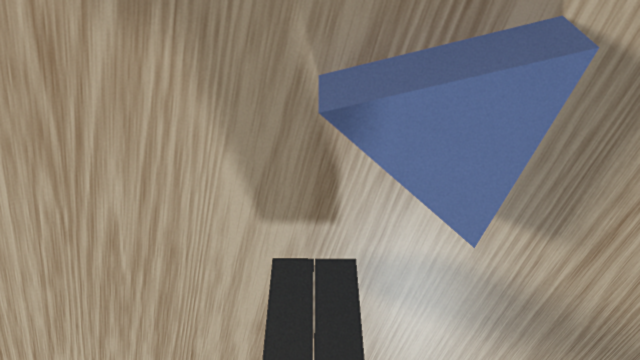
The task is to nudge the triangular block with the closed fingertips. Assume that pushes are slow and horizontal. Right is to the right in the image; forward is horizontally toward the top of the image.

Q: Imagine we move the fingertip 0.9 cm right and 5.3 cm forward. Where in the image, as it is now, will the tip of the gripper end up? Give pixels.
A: (369, 38)

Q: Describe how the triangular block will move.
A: It slides, and turns clockwise by about 45° (seen from above).

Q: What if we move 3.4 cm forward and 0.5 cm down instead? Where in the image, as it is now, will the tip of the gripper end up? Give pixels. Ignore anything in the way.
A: (313, 126)
